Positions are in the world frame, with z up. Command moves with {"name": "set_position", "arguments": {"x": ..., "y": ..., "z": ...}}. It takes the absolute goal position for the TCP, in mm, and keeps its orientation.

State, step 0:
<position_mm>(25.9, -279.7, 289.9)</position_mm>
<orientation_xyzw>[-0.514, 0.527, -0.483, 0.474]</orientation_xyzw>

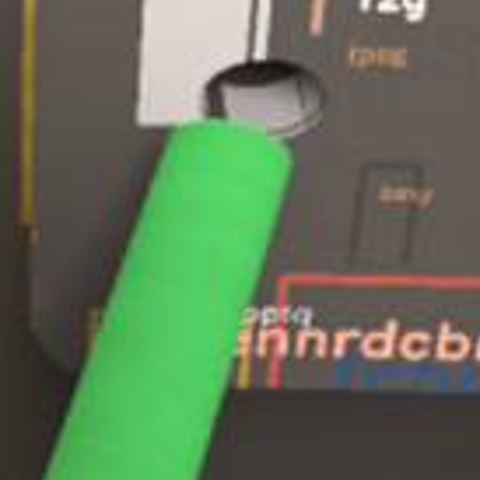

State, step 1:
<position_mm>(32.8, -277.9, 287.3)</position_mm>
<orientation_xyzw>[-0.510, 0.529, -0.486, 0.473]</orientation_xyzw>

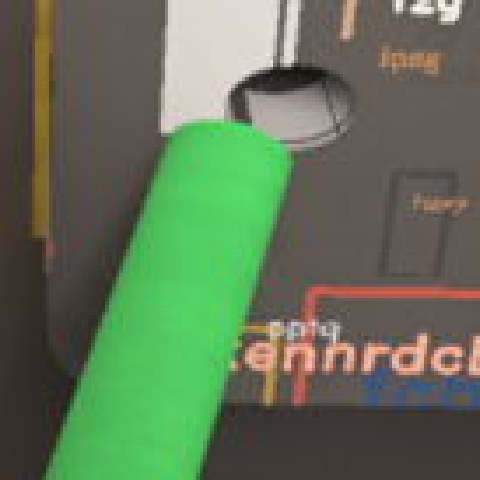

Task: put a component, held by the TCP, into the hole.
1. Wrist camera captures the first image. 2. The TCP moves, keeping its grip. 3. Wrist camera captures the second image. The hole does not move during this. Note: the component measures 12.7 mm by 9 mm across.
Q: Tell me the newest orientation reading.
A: [-0.510, 0.529, -0.486, 0.473]
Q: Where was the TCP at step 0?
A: (25.9, -279.7, 289.9)
